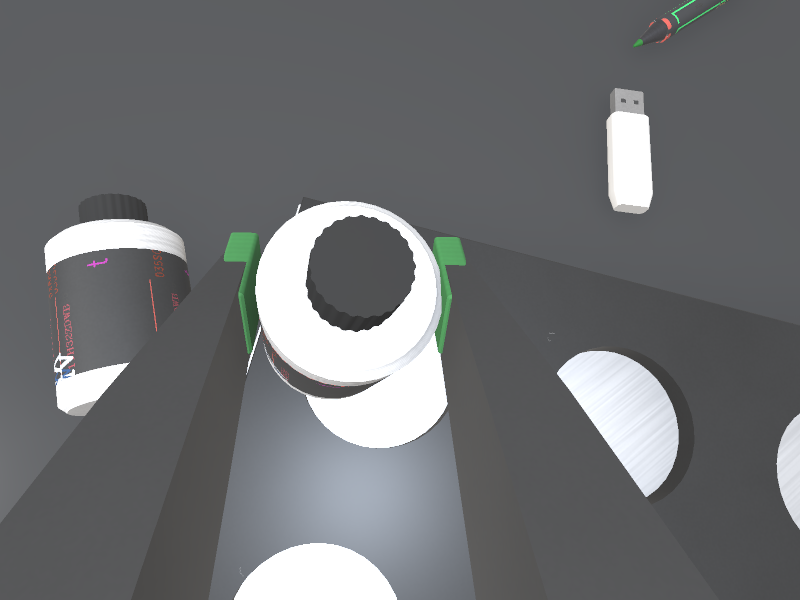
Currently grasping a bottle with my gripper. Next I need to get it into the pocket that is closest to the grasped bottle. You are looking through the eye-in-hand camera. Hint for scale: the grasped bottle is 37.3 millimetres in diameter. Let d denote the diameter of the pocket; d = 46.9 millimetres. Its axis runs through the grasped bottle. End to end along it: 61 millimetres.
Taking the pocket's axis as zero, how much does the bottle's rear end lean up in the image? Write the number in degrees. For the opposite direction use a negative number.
0

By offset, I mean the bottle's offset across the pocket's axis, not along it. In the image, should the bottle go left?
No

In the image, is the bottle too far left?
Yes

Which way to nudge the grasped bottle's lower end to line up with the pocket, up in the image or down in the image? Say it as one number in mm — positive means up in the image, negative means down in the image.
-7.9

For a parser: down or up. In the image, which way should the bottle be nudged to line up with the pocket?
down

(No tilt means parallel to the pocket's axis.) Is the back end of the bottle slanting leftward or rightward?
It slants rightward.

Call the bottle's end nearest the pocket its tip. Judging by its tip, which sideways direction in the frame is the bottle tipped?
Left

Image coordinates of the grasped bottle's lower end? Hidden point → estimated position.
(331, 333)

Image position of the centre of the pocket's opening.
(381, 364)

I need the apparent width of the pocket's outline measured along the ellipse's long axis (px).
160 px

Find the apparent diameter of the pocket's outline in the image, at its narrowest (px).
158 px

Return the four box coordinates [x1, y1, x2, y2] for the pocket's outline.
[300, 288, 459, 447]

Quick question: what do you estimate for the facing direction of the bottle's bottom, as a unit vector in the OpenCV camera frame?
[-0.22, 0.25, 0.94]

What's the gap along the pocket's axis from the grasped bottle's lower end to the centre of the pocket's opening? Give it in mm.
Hard to tell from nearly end-on: about 0 to 12 mm. A side view would help.

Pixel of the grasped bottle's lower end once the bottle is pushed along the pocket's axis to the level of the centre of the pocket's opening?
(331, 337)
